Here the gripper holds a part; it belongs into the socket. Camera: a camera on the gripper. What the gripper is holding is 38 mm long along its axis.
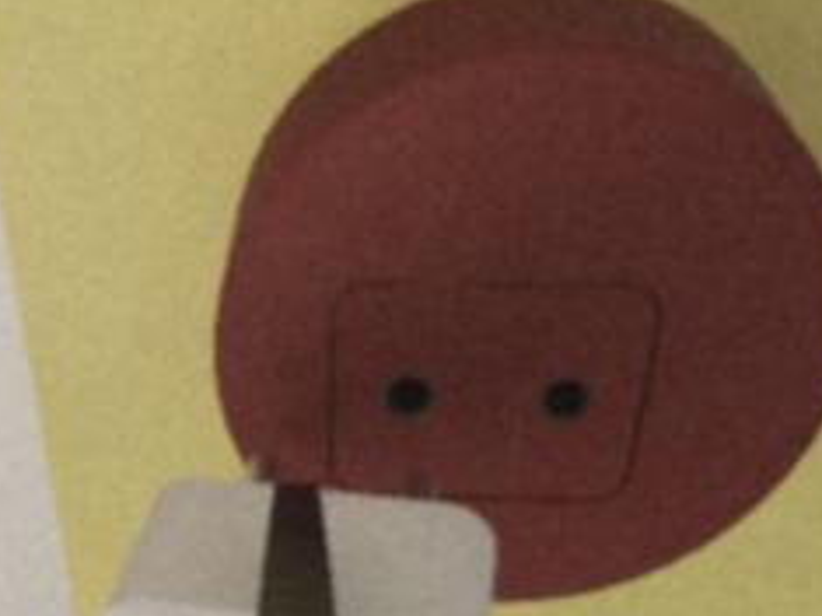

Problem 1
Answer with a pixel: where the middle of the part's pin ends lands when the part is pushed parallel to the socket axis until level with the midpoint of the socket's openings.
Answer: [343, 445]

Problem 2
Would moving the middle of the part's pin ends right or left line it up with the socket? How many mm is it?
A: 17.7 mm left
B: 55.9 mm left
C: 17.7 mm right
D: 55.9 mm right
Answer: C

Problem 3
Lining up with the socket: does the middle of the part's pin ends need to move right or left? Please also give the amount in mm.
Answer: 17.7 mm right

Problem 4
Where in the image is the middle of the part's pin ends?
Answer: [342, 473]

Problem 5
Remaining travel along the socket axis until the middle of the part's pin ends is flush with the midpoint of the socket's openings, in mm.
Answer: 6.0 mm

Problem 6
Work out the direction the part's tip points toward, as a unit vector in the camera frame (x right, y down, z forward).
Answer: [0.18, -0.64, 0.75]

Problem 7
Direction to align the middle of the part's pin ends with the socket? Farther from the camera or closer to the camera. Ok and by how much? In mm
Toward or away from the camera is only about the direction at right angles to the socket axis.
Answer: 5.9 mm closer

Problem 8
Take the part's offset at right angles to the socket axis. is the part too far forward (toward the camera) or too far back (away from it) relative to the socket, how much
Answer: too far back, 5.9 mm

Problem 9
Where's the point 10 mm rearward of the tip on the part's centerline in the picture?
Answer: [329, 522]

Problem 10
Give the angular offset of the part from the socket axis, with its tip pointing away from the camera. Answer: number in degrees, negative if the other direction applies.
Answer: 1.5

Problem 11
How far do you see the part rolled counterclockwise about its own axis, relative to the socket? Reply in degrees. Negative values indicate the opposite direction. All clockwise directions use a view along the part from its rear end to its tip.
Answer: -0.8

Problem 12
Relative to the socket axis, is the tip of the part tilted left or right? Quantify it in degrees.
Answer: 6.8° right

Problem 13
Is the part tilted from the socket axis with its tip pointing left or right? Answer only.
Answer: Right

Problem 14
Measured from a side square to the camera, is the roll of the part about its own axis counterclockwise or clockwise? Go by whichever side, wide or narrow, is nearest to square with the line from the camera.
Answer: Counterclockwise

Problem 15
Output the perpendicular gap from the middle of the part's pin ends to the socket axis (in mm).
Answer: 18.6
